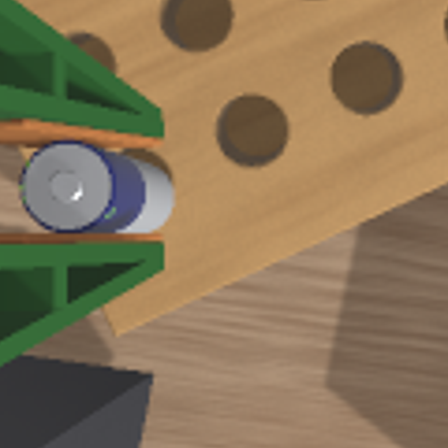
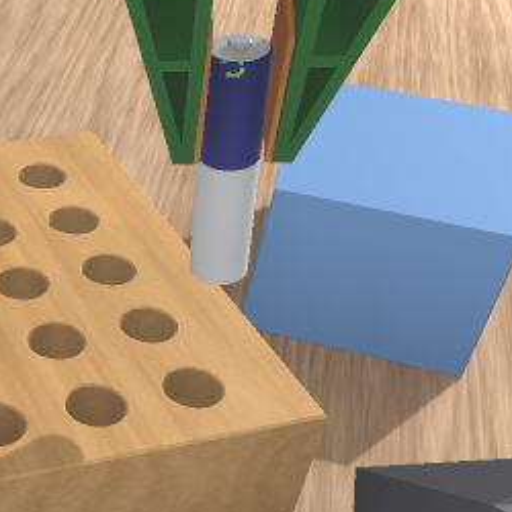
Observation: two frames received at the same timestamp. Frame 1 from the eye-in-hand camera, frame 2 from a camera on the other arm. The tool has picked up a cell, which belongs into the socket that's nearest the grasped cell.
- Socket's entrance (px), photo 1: (134, 183)
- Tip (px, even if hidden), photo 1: (137, 198)
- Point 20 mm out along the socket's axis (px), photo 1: (115, 194)
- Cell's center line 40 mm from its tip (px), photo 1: (75, 187)
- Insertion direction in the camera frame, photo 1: [-0.09, -0.11, 0.99]
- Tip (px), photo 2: (217, 269)
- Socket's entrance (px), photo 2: (192, 386)
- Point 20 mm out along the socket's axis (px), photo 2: (212, 305)
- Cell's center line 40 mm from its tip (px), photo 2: (237, 69)
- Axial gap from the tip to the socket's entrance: 25.5 mm
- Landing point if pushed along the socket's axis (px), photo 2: (192, 373)
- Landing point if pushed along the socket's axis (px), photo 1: (159, 183)
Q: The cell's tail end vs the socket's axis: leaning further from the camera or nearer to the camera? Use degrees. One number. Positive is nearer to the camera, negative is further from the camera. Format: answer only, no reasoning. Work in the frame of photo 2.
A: 3
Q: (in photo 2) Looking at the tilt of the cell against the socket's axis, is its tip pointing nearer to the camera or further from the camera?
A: Further
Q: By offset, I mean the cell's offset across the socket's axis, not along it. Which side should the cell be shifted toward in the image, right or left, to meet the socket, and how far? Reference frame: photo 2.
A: Right, 0.7 mm
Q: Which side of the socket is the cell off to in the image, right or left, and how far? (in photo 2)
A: Left, 0.7 mm
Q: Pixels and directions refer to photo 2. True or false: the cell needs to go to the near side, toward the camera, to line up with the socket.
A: True
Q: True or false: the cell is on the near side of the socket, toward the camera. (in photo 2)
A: False
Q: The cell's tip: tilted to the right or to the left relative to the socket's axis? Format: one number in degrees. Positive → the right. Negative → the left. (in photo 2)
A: 7
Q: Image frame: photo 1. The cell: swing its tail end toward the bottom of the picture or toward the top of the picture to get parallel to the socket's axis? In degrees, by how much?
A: Down, 7°
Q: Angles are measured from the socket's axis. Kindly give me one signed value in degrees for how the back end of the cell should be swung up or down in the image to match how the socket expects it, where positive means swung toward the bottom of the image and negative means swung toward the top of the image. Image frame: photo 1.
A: +7°
